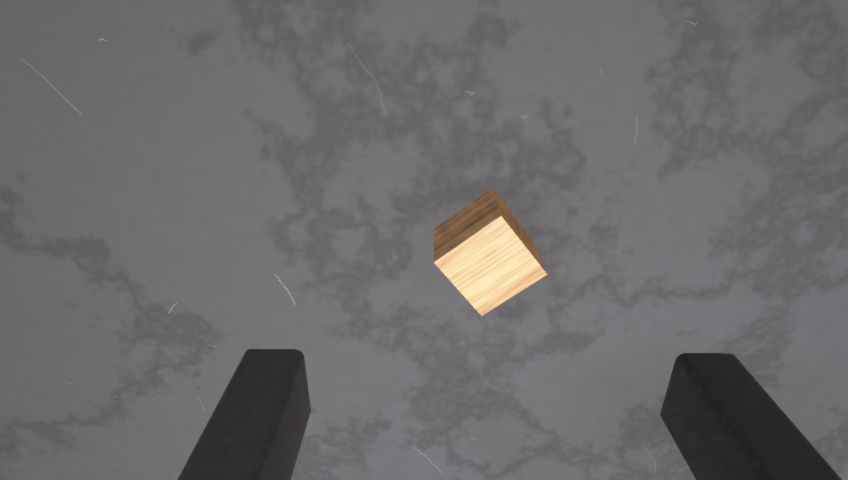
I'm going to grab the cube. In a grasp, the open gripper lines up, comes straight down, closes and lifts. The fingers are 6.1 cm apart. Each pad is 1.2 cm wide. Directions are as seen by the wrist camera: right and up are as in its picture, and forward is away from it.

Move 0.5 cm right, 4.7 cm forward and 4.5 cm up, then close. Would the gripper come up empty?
Yes.

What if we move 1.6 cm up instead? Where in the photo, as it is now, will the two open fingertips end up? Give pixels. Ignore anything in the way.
(308, 289) and (666, 292)

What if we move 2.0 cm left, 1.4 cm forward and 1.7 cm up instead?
(227, 277) and (532, 280)
